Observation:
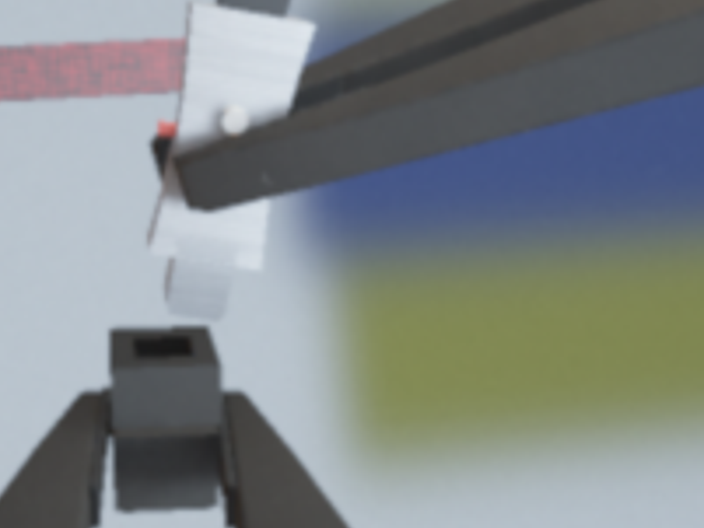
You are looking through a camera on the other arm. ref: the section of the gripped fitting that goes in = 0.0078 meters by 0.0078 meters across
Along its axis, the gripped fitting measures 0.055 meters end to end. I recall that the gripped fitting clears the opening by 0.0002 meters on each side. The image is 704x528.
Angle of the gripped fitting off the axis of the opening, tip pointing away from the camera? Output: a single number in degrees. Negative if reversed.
0.2
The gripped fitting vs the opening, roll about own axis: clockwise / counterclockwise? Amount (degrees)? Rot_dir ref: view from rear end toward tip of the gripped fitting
Hard to tell from this view: somewhere between 7.0° clockwise and 22.0° counterclockwise. I'd look again from closer, or from another side.
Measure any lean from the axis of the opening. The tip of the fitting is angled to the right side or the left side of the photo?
It is angled to the left side.
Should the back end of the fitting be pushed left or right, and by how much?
Left, 9.9°
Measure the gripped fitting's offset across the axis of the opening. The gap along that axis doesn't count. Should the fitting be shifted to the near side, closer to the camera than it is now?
No
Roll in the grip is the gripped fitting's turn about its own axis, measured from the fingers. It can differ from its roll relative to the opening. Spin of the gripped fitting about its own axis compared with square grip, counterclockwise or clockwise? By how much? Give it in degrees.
Hard to tell from this view: somewhere between 23.0° clockwise and 5.0° counterclockwise. A closer look or another angle would help.
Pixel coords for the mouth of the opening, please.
[162, 345]
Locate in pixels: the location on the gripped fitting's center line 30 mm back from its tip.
[235, 86]
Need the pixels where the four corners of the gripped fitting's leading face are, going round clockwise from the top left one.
[166, 297], [212, 304], [217, 321], [169, 314]
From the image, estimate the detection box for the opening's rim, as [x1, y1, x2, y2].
[132, 334, 193, 357]
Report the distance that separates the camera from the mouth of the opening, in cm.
13.4 cm
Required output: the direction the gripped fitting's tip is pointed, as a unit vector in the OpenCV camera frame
[-0.17, 0.93, 0.34]
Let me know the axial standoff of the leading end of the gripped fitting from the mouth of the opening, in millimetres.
8 mm
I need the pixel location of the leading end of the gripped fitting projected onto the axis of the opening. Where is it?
[162, 292]
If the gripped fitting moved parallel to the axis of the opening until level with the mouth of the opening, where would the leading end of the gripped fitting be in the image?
[191, 364]
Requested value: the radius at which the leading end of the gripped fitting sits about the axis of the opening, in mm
8 mm
